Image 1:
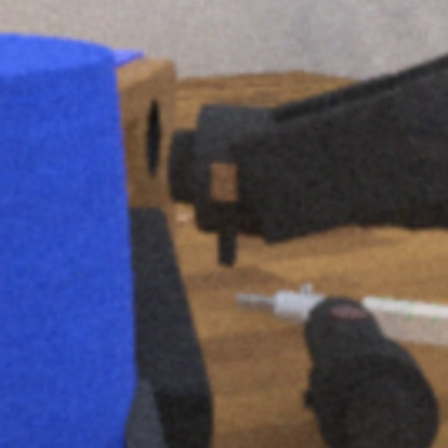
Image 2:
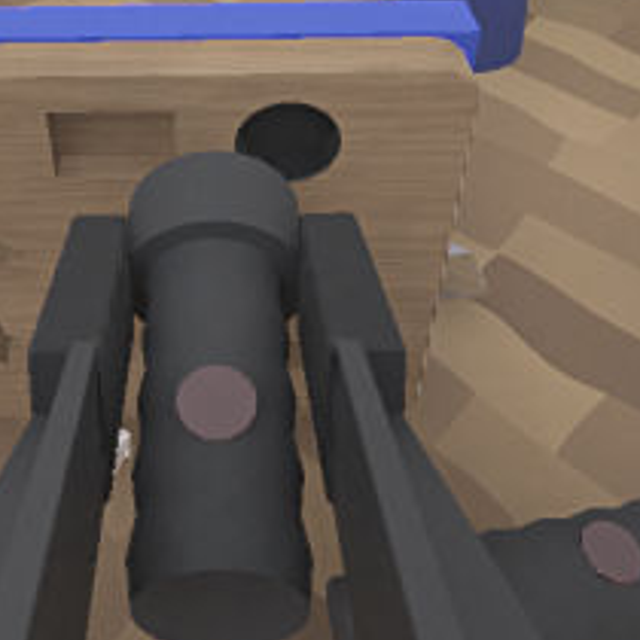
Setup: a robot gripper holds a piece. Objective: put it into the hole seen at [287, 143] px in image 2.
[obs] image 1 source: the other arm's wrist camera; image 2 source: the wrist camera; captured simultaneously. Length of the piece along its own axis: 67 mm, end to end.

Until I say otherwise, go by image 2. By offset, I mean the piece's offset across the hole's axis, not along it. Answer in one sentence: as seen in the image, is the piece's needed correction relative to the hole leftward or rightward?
Its needed correction is rightward.
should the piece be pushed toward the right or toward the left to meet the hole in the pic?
toward the right
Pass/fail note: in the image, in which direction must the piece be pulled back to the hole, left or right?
Right
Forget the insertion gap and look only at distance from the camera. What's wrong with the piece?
Too far from the camera.
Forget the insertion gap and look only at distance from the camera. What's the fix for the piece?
Move it toward the camera.
